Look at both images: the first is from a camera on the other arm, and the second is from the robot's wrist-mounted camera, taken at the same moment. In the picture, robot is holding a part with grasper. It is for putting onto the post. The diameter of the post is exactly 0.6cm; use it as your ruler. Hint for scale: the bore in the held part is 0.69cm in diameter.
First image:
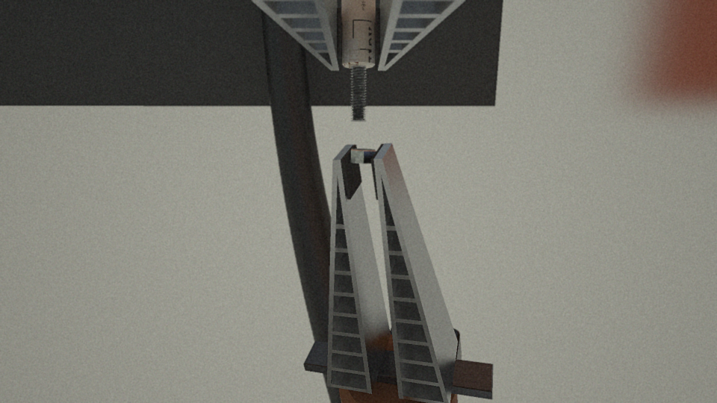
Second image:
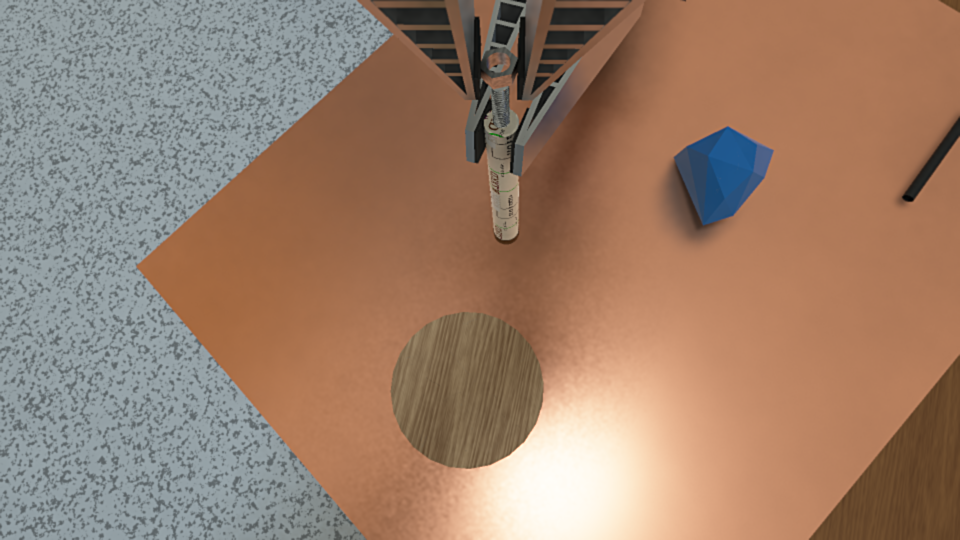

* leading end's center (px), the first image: (363, 149)
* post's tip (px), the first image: (358, 121)
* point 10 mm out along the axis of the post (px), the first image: (358, 148)
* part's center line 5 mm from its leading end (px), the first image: (363, 162)
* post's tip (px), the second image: (499, 83)
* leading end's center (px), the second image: (499, 74)
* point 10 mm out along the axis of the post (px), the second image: (498, 60)
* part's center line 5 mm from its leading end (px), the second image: (498, 62)
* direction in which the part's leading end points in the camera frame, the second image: [0.11, 0.32, 0.94]
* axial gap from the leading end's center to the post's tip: 10.5 mm
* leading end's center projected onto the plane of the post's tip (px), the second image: (500, 97)
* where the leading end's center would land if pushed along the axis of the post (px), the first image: (363, 121)
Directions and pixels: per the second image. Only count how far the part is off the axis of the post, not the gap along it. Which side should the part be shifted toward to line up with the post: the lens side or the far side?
the far side
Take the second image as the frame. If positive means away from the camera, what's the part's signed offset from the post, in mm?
-5.2 mm
